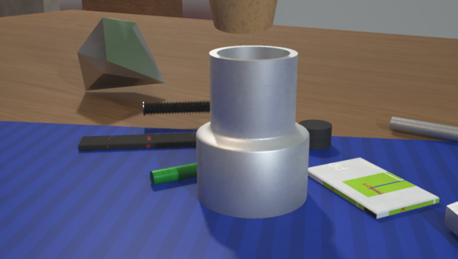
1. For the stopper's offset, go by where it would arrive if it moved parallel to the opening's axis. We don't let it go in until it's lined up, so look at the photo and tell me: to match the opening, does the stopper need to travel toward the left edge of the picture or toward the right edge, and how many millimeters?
Toward the right edge, 4.6 mm
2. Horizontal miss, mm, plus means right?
-4.6 mm
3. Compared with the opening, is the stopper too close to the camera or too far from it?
Too far
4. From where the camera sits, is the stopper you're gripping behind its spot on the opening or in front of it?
Behind
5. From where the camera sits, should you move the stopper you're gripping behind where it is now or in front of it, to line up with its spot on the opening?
In front
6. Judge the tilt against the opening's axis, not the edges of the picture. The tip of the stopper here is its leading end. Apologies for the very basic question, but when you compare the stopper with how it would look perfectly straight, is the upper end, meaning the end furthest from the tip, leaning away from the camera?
No
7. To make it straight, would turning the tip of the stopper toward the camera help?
Yes
